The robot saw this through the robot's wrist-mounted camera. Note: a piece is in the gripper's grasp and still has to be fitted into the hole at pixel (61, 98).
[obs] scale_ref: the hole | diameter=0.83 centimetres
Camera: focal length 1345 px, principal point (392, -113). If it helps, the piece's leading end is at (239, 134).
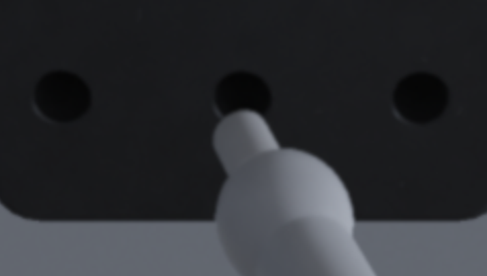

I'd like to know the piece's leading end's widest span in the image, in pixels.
56 px
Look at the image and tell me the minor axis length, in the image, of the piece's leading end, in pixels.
46 px
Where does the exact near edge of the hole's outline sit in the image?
(68, 73)
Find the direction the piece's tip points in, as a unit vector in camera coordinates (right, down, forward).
[-0.35, -0.32, 0.88]
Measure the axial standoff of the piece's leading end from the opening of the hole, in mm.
13.2 mm
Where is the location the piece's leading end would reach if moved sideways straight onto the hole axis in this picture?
(42, 139)
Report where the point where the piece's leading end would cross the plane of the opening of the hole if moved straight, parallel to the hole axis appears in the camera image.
(246, 94)
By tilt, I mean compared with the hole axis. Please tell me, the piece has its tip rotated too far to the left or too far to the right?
Too far to the left.
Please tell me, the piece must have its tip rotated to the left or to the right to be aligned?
To the right.
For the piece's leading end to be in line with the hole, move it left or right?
Left
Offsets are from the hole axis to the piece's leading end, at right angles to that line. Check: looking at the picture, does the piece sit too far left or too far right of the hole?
Too far right
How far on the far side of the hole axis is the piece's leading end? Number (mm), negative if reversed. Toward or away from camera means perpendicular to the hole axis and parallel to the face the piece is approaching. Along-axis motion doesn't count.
-9.0
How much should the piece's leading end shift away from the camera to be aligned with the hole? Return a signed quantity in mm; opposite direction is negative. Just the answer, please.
9.0
